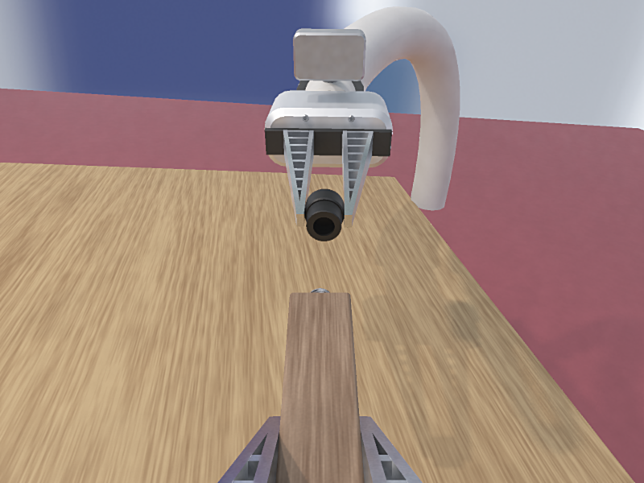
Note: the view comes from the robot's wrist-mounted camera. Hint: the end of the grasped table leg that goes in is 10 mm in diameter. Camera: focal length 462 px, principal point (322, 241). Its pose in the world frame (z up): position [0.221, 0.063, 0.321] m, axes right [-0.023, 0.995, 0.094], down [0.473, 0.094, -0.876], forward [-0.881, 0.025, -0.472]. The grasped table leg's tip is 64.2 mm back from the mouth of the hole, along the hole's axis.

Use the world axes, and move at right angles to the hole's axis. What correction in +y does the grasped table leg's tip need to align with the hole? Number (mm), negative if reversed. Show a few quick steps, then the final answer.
Move right ≈ 0.1 mm, along [0.00, 1.00, 0.05]
Move away from the camera ≈ 4.5 mm, along [-0.06, 0.05, -1.00]
y: 0.1 × 1.0 + 4.5 × 0.05 = 0.3 mm
Answer: 0.3
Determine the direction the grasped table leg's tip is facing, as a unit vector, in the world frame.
[-1.00, -0.03, 0.09]
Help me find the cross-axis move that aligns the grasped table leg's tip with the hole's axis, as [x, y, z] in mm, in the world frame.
[-0.3, 0.3, -4.5]
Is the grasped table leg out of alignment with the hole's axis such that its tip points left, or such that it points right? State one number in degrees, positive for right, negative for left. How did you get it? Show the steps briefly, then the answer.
Tip at (320, 297)
50 mm back along its center line: (320, 402)
If it were straight, that would be at (314, 398)
The difference has a component of 5.3 px right
At about 3.22 px/mm, that's 5.3 / 3.22 = 1.6 mm
Its back end leans asin(1.6 / 50) = 2° that way, so its tip points left
Answer: -2
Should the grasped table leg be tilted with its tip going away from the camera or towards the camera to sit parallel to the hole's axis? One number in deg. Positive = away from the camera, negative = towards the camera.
2
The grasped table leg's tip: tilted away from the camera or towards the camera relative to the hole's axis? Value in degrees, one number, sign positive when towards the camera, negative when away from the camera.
2
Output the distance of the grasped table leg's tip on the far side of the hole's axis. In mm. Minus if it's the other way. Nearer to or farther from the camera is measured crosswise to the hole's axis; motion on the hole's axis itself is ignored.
-4.5
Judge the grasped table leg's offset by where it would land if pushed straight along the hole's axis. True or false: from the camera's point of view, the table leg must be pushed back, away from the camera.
True
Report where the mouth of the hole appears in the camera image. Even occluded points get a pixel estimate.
(323, 226)
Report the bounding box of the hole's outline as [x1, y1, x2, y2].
[313, 217, 334, 235]
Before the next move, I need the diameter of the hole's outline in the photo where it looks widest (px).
22
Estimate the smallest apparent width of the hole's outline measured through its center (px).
19
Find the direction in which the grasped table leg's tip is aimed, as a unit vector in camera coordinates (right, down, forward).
[0.00, -0.55, 0.83]
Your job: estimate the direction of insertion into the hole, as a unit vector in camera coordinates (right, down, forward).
[0.03, -0.53, 0.85]
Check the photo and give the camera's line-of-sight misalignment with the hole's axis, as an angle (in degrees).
30
